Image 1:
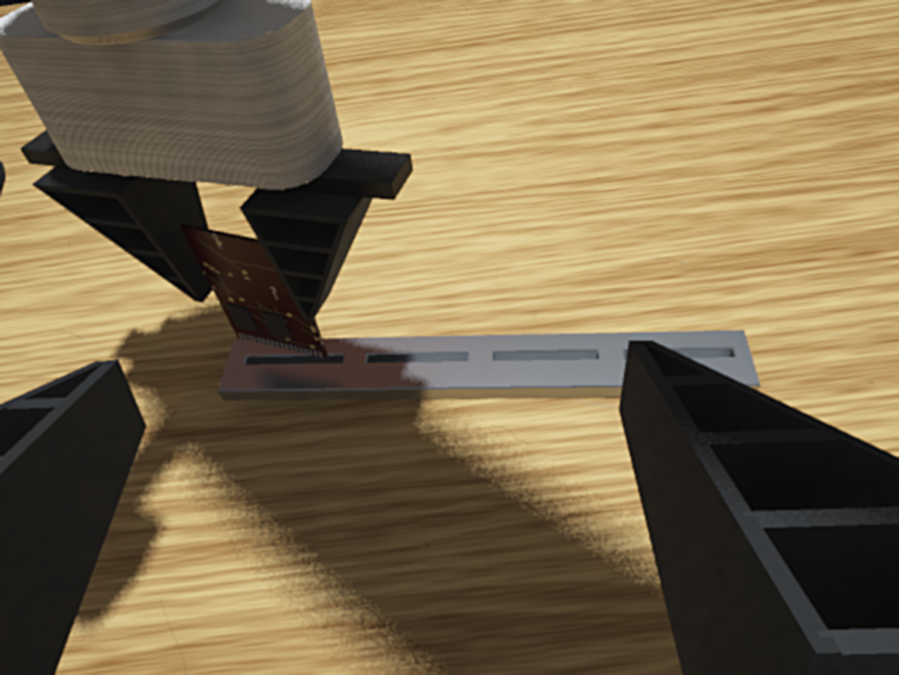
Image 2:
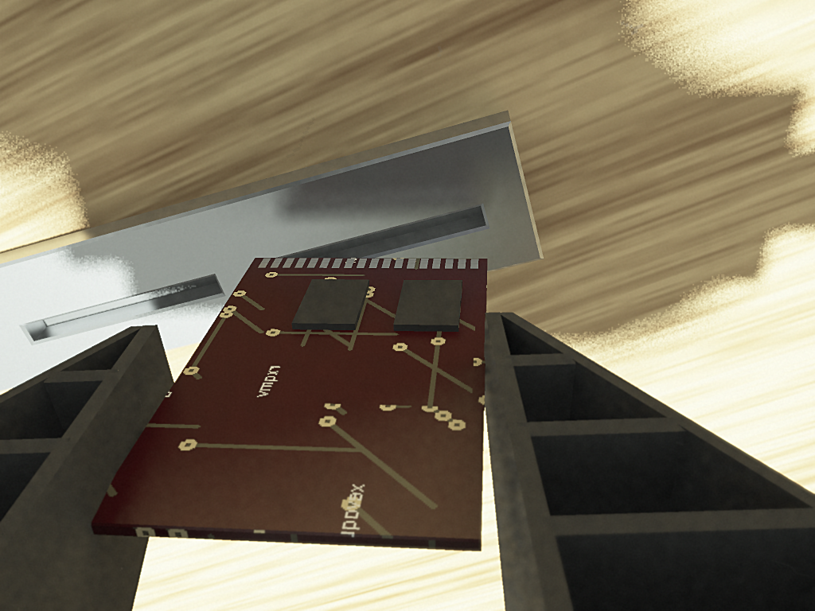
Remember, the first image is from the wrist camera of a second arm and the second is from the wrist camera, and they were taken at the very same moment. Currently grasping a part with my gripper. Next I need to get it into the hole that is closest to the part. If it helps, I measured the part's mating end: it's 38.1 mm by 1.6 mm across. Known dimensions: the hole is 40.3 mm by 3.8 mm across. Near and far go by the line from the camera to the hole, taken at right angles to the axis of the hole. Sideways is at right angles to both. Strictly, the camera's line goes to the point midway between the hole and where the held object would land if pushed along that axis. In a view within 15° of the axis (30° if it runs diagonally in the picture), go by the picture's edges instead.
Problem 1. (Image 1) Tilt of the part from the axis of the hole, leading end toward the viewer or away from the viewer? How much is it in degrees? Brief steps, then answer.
Leading end at (282, 346)
50 mm back along its center line: (244, 258)
If it were straight, that would be at (238, 255)
The difference has a component of 5.0 px toward the viewer
At about 2.05 px/mm, that's 5.0 / 2.05 = 2.4 mm
Its back end leans asin(2.4 / 50) = 3° that way, so its leading end points away from the viewer
=> away, 3°

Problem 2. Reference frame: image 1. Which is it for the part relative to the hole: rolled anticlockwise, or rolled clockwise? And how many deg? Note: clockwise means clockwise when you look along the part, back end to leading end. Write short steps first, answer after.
Across its leading end, its midline runs from (238, 336) to (327, 357)
Matched to the hole, that would run from (234, 346) to (330, 347)
So it's rolled about 14° clockwise
=> clockwise, 14°

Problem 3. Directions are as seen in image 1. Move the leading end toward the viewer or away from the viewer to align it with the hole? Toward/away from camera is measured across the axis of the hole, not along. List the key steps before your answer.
Image 1: leading end at (282, 346), hole at (293, 359)
Image 2: leading end at (369, 262), hole at (372, 245)
Let g be the gap along the axis, d the offset away from image 1's camera, and s the offset to the right in image 1
s ≈ -1.9 mm
In image 1 it looks 6.2 mm out along the axis: 0.64 g + 0.77 d = 6.2
In image 2 it looks 0.1 mm across the axis (right is positive): 0.86 d - 0.51 s = 0.1
Solving: g = 10.9 mm, d = -1.0 mm
=> away

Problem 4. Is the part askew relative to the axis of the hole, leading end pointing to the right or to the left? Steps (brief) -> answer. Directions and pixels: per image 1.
Leading end at (282, 346)
50 mm back along its center line: (244, 258)
If it were straight, that would be at (238, 255)
The difference has a component of 4.4 px to the right
At about 3.15 px/mm, that's 4.4 / 3.15 = 1.4 mm
Its back end leans asin(1.4 / 50) = 2° that way, so its leading end points to the left
=> left
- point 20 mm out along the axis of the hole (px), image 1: (279, 328)
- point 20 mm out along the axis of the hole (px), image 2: (361, 300)
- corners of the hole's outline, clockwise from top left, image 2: (263, 263), (480, 206), (486, 226), (271, 281)
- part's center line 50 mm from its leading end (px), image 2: (302, 463)
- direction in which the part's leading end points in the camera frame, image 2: [0.10, -0.48, 0.87]
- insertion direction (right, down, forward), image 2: [0.05, -0.49, 0.87]
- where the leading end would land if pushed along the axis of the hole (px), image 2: (375, 234)
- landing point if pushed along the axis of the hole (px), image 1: (290, 362)

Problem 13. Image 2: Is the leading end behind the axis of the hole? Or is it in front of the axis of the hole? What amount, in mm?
in front, 2.2 mm

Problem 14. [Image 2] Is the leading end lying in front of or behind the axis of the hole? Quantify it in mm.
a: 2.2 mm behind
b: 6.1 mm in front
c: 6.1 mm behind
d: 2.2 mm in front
d
